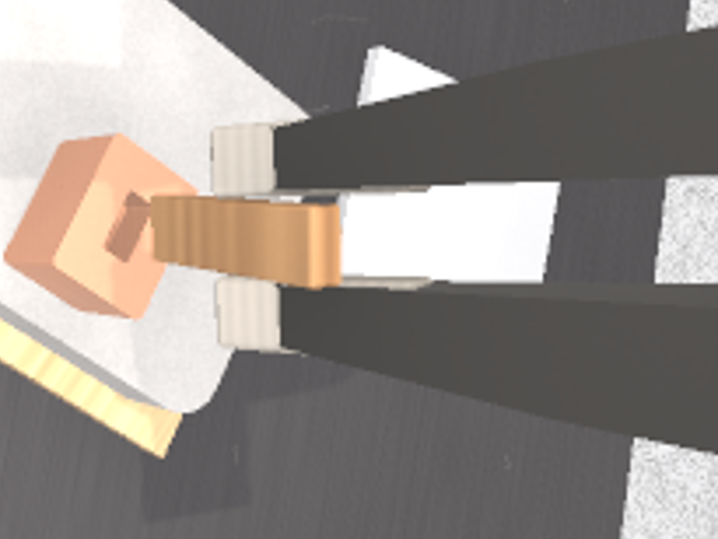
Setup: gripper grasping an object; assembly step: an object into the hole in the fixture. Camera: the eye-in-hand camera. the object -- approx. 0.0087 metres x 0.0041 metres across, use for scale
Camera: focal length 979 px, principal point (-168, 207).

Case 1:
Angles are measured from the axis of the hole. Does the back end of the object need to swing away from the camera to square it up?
Yes
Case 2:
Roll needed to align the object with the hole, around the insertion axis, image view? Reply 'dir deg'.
cw 35
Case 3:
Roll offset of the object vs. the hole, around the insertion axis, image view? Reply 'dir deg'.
ccw 35
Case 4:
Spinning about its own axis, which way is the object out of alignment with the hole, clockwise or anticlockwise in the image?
It's out anticlockwise.
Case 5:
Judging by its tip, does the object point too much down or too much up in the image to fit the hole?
up
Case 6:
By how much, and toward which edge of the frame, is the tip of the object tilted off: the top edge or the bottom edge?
4° toward the top edge
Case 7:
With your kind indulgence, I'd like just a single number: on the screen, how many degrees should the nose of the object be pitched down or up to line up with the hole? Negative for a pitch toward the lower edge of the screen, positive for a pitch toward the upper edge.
-4°
